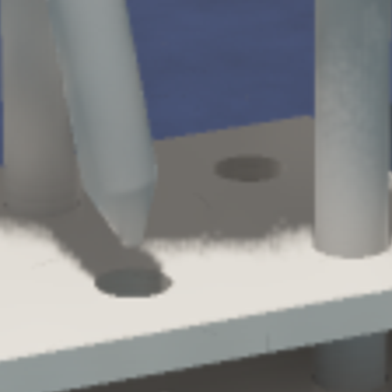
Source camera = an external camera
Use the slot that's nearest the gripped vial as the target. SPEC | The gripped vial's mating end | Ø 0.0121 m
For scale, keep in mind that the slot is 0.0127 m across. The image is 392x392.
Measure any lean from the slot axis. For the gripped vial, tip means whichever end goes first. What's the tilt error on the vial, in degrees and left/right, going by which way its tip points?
10° right
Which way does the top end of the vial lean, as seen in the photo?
Left
